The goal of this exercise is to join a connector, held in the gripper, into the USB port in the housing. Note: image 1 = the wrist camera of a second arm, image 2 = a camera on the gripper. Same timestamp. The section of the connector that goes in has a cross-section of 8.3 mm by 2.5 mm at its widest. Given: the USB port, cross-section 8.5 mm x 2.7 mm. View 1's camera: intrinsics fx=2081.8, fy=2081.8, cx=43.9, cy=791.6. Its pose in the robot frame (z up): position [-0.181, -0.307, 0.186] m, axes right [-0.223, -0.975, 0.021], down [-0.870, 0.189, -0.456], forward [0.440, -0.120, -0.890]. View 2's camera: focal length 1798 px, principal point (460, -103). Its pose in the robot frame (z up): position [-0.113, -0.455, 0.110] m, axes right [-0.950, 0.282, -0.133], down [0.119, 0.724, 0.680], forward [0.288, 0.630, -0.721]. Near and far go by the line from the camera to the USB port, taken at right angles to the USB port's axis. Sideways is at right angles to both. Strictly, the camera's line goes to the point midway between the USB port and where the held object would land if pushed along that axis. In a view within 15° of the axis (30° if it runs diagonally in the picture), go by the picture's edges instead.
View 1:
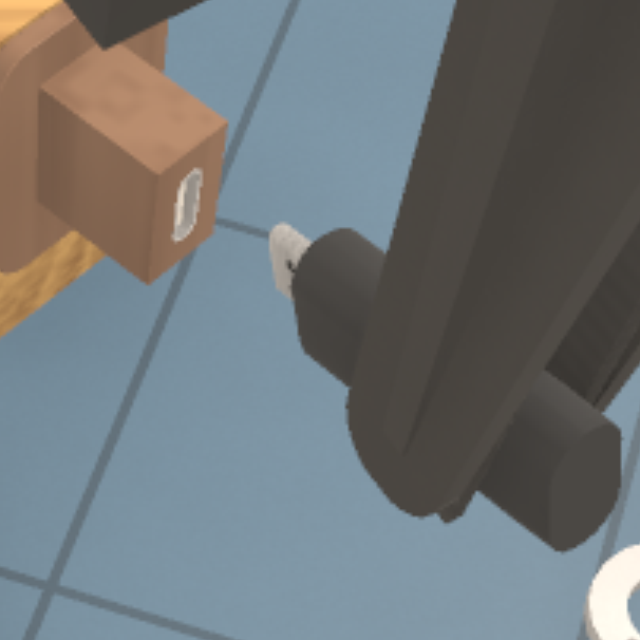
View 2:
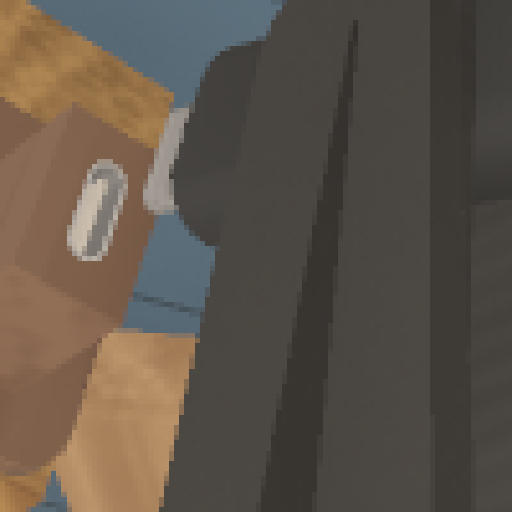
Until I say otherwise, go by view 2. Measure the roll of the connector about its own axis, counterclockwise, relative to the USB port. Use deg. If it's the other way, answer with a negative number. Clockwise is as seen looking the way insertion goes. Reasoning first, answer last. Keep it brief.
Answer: Across its tip, its midline runs from (150, 212) to (182, 112)
Matched to the USB port, that would run from (145, 209) to (187, 115)
So it's rolled about 7° counterclockwise
=> +7

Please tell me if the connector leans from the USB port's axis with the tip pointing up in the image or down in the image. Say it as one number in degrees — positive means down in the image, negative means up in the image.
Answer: -14
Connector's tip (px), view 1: (280, 255)
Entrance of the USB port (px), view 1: (187, 205)
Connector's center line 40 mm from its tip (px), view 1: (572, 479)
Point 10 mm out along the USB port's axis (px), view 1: (262, 261)
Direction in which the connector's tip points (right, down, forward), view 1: [-0.57, -0.62, 0.53]
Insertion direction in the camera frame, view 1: [-0.71, -0.63, 0.31]
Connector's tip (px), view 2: (166, 161)
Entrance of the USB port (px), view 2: (97, 210)
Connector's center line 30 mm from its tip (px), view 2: (463, 91)
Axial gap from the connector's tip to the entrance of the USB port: 11.5 mm
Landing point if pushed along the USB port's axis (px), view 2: (84, 221)
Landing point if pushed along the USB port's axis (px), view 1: (193, 191)
